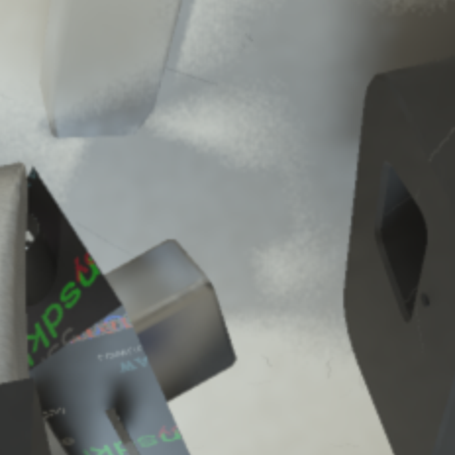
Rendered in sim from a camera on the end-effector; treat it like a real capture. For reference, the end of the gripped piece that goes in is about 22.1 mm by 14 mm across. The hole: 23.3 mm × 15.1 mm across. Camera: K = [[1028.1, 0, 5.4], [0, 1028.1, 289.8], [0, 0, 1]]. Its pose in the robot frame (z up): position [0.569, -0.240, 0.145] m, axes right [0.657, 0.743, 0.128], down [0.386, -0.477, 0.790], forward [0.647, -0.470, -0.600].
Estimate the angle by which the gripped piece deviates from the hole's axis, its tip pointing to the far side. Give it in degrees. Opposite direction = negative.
3
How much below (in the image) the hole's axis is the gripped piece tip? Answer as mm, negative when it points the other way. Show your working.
Tip at (204, 295), hole at (397, 238)
Gap along the axis ≈ 28.9 mm
Pushed straight in, it lands at (399, 251)
Its miss has a component of 13.1 px toward the bottom of the picture
Scale that way ≈ 6.87 px/mm
Offset = 13.1 / 6.87 = 1.9 mm
Final answer: 1.9
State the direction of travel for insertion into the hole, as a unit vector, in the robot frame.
[0.50, 0.87, 0.00]
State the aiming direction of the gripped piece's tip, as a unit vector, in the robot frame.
[0.37, 0.89, -0.26]
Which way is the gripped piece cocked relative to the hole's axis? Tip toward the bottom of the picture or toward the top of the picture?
Up
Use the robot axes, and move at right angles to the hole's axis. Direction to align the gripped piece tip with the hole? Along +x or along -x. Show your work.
Move toward the bottom of the picture ≈ -1.9 mm, along [0.49, -0.28, 0.82]
Move to the far side ≈ -0.6 mm, along [0.71, -0.41, -0.57]
x: -1.9 × 0.49 + -0.6 × 0.71 = -1.4 mm
Final answer: -x
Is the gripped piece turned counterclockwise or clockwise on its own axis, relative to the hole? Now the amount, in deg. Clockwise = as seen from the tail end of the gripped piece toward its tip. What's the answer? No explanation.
4° counterclockwise
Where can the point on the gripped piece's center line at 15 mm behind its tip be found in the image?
(115, 345)
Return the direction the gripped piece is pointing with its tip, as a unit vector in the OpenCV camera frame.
[0.87, -0.49, -0.02]
